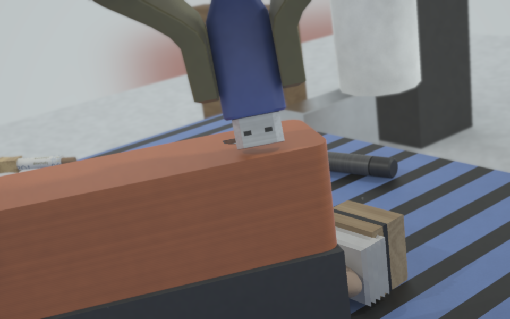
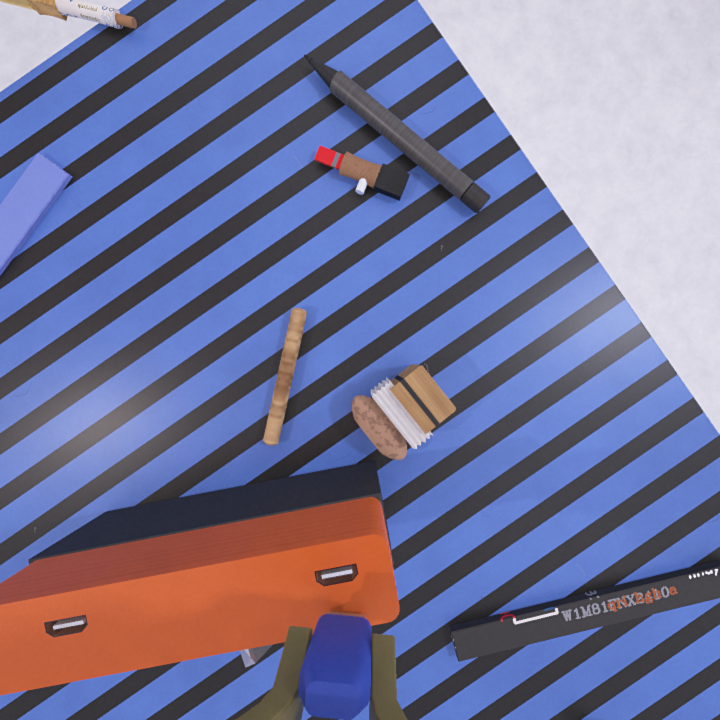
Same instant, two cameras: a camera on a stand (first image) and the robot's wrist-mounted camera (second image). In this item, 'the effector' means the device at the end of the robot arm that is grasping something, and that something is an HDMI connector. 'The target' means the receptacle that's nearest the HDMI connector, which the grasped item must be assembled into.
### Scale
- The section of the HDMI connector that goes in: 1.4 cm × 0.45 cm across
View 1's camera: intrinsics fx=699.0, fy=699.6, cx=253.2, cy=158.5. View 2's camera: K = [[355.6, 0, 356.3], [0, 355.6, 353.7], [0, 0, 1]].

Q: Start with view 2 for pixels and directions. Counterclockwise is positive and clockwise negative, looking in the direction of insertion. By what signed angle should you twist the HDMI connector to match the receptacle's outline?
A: +14°

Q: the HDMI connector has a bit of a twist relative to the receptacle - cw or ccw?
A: cw

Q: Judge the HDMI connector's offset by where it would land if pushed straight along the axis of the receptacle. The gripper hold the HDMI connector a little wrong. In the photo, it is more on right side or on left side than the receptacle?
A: Right side

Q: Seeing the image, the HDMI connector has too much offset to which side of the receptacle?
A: The right

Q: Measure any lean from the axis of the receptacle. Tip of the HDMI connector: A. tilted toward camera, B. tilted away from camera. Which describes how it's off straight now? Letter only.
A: B

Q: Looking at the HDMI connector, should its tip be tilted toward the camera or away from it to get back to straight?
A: toward

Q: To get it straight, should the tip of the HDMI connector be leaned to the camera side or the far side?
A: Lean it 16° to the camera side.

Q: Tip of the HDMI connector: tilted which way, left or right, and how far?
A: 4° to the right

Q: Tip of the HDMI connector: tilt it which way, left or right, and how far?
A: 4° to the left

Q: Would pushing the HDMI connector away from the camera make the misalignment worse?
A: Yes

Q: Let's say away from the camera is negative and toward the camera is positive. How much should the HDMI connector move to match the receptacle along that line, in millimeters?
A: +14.5 mm
